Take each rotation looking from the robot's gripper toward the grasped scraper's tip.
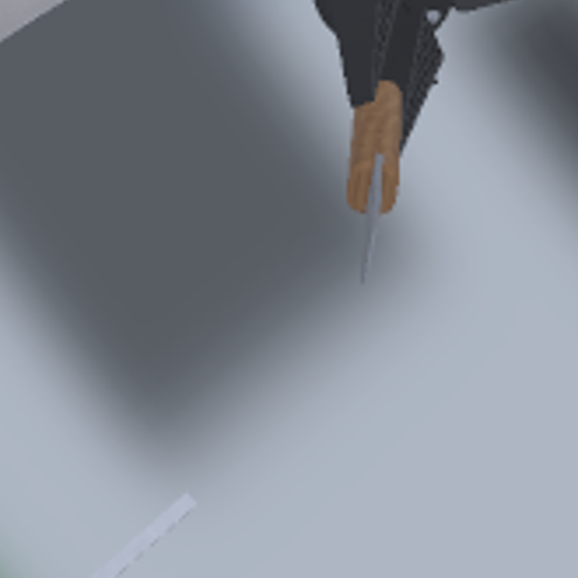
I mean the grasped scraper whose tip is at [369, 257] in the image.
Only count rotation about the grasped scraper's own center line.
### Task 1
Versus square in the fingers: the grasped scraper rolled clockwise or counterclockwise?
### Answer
counterclockwise
